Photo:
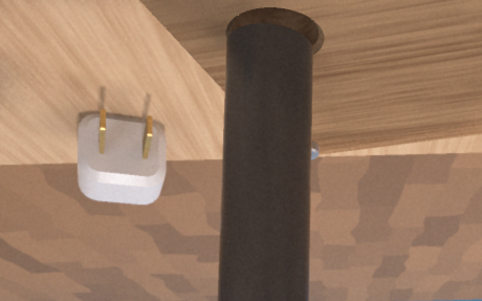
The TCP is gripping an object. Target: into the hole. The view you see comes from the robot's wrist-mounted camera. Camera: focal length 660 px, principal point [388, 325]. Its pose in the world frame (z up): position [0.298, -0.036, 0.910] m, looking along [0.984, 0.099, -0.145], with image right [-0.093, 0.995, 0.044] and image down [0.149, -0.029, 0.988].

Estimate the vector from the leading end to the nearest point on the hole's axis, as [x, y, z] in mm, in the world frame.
[0.4, 0.8, 0.0]
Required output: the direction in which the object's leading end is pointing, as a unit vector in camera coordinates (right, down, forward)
[0.00, -0.99, 0.12]
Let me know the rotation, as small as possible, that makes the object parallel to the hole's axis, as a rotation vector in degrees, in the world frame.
[-2, -1, 0]
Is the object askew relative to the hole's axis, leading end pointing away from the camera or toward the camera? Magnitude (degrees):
Toward, 1.6 degrees
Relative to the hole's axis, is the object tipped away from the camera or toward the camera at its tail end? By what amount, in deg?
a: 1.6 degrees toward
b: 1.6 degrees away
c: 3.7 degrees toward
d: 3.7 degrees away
b
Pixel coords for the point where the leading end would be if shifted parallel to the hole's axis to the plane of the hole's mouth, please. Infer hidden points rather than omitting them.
[270, 35]
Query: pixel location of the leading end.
[270, 47]
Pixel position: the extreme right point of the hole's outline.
[318, 39]
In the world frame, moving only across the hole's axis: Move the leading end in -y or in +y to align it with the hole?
+y
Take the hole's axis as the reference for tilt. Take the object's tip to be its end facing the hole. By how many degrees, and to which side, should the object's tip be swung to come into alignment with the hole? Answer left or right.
2.4 degrees, left
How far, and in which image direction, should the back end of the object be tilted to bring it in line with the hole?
2.4° to the right
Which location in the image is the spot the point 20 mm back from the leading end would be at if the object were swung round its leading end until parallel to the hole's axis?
[272, 182]
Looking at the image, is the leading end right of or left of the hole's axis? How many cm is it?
Left, 0.08 cm
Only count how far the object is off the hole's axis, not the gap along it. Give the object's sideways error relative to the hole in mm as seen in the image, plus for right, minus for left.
-0.8 mm
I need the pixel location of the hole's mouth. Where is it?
[275, 37]
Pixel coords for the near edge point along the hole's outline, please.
[275, 11]
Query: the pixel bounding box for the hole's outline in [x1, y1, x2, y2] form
[231, 11, 318, 60]
